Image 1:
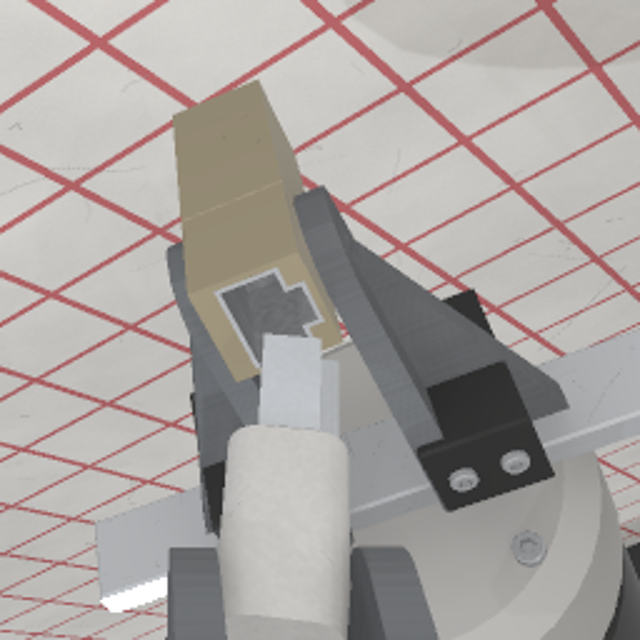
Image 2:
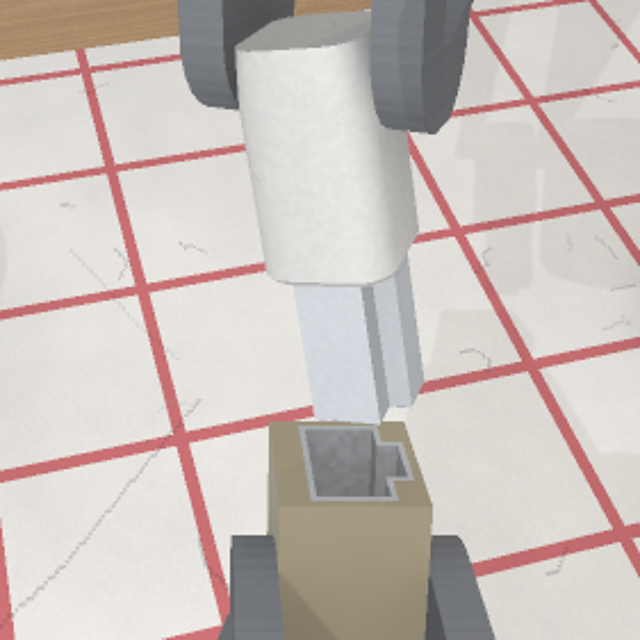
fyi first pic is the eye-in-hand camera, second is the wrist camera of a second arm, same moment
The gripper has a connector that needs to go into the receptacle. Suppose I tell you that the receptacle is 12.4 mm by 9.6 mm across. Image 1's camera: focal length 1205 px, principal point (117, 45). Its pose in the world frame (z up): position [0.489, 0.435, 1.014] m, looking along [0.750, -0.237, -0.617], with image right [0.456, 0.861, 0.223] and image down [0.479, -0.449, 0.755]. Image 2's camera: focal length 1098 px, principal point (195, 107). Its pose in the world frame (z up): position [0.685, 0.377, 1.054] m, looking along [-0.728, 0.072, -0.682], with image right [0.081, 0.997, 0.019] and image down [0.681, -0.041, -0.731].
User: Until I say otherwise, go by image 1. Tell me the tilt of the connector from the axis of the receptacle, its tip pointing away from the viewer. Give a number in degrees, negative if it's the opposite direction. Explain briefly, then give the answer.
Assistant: If it were straight, the connector would be seen about 41° from end-on
It's seen about 45° from end-on
Its rear end leans 45 - 41 = 4° away from the viewer, so its tip points toward the viewer
=> -4
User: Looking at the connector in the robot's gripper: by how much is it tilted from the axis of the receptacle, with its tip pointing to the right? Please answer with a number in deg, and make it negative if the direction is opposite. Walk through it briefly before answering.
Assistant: Tip at (290, 370)
30 mm back along its center line: (281, 592)
If it were straight, that would be at (329, 578)
The difference has a component of 50.1 px to the left
At about 10.26 px/mm, that's 50.1 / 10.26 = 4.9 mm
Its rear end leans asin(4.9 / 30) = 9° that way, so its tip points to the right
=> 9
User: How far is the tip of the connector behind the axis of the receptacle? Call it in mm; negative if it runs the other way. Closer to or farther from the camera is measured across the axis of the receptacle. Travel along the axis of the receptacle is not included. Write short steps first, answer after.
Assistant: Image 1: tip at (290, 370), receptacle at (266, 319)
Image 2: tip at (364, 391), receptacle at (345, 461)
Let g be the gap along the axis, d the offset away from image 1's camera, and s the offset to the right in image 1
s ≈ 1.7 mm
In image 1 it looks 6.3 mm out along the axis: 0.63 g + 0.78 d - 0.01 s = 6.3
In image 2 it looks 6.8 mm out along the axis: 0.84 g - 0.53 d - 0.05 s = 6.8
Solving: g = 8.8 mm, d = 1.0 mm
=> 1.0
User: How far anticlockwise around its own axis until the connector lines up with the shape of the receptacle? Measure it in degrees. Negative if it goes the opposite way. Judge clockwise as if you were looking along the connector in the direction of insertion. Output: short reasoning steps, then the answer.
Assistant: Across its tip, its midline runs from (253, 367) to (327, 374)
Matched to the receptacle, that would run from (256, 378) to (324, 362)
So it's rolled about 25° clockwise
=> 25
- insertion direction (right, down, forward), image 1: [0.00, -0.43, 0.90]
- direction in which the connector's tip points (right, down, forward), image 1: [0.15, -0.50, 0.85]
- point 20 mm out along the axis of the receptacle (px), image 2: (352, 282)
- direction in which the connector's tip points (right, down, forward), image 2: [0.17, 0.95, 0.26]
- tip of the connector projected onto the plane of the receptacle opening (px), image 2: (361, 469)
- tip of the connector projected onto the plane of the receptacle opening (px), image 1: (281, 323)
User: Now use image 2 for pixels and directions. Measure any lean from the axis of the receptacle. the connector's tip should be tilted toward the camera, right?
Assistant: yes
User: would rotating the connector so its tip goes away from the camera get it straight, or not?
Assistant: no
